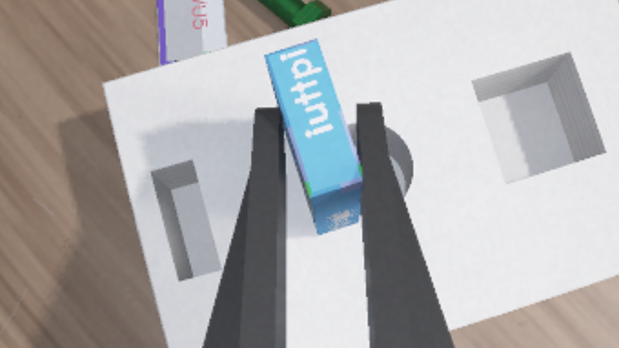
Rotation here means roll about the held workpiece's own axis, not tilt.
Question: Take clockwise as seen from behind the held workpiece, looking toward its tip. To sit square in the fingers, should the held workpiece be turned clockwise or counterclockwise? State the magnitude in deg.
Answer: Clockwise, 15.5°
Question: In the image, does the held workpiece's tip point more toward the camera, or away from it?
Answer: Away
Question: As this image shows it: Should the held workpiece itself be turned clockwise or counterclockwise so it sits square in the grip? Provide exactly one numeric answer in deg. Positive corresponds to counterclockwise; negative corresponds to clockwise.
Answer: -15.5
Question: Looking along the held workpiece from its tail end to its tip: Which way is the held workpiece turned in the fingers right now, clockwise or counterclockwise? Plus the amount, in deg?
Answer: Counterclockwise, 15.5°
